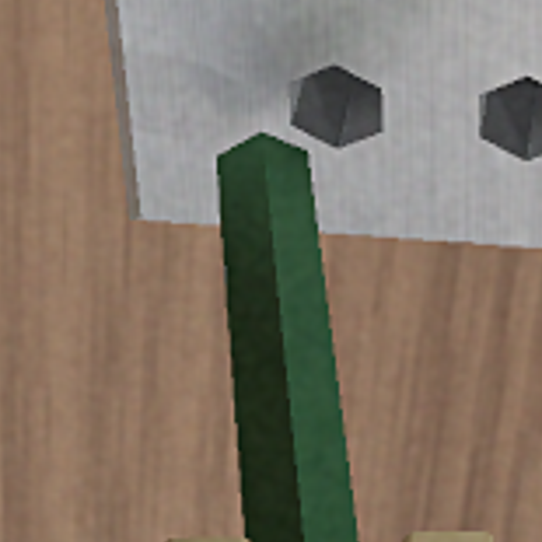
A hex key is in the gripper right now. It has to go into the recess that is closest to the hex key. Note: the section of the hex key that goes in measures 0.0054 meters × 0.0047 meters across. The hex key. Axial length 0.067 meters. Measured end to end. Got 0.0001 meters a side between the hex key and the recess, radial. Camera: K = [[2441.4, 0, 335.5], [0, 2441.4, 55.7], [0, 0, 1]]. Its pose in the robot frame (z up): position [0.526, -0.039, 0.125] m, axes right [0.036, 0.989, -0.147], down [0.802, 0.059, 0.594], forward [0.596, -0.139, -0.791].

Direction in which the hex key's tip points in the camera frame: [-0.08, -0.54, 0.83]
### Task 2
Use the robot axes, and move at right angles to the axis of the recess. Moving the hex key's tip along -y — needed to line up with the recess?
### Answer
No
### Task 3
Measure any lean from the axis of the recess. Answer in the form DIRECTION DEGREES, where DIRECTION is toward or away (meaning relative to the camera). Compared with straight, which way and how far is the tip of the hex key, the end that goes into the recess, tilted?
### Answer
away 7
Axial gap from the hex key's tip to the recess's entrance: 0.48 cm
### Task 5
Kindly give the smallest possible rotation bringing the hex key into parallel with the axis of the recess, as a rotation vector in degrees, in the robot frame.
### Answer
[13, 3, 0]
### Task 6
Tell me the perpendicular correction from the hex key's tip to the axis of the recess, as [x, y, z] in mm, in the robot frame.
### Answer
[-0.7, 3.1, 0.0]
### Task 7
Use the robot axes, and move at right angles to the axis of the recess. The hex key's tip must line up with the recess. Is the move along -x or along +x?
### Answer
-x
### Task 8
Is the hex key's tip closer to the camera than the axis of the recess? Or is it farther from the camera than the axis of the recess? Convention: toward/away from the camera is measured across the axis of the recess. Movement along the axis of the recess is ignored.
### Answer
Farther
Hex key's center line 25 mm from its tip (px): (297, 514)
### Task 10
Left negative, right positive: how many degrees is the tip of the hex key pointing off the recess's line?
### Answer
-12°
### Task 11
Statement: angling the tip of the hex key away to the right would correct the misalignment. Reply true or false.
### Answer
true
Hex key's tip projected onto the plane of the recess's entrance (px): (278, 113)
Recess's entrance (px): (336, 107)
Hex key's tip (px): (262, 171)
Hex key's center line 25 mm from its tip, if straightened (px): (163, 538)
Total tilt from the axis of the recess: 14°
